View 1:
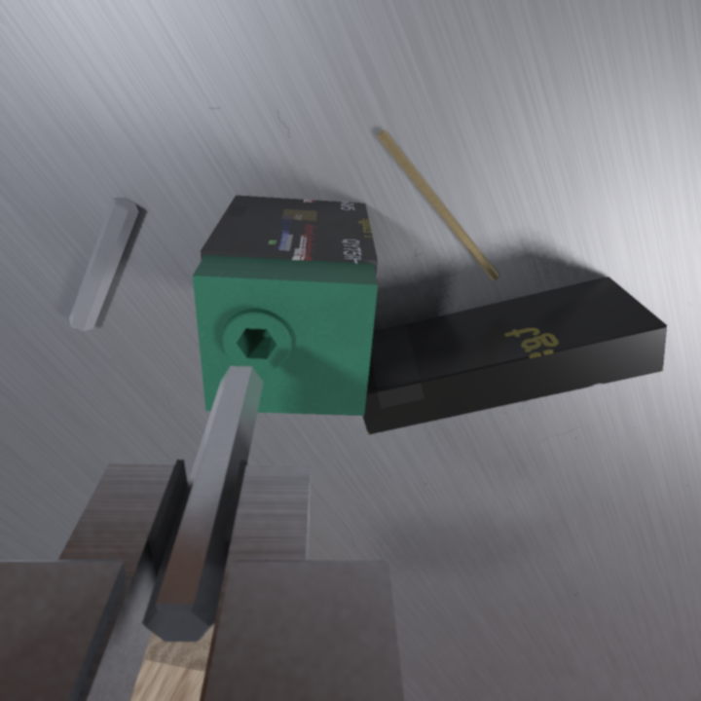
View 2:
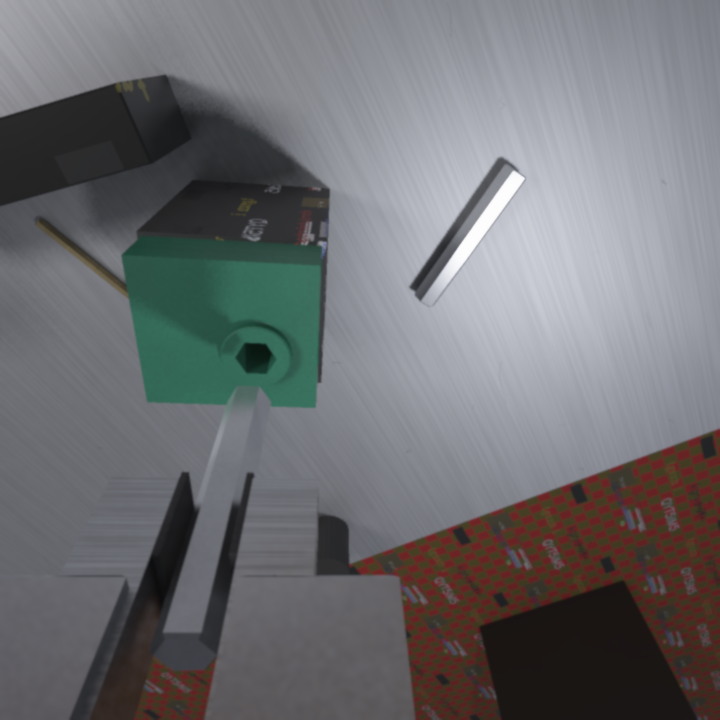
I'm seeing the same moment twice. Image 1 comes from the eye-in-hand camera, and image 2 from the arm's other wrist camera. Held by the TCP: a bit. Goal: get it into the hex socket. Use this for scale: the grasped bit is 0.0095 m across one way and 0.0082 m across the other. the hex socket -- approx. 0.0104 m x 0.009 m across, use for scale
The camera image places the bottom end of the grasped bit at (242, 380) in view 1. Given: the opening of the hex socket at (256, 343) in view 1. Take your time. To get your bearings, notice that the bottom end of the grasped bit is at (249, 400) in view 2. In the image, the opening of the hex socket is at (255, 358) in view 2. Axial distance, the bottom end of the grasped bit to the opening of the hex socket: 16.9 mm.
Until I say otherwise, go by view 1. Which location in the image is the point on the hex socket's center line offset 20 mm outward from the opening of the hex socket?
(245, 390)

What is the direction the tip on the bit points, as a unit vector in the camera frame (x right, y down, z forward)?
[-0.04, -0.51, 0.86]

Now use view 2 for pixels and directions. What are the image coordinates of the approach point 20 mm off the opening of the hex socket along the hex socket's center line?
(243, 406)

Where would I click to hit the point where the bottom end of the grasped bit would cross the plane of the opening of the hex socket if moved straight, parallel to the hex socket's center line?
(260, 360)

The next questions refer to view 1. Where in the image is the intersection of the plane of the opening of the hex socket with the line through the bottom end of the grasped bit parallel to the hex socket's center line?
(252, 342)
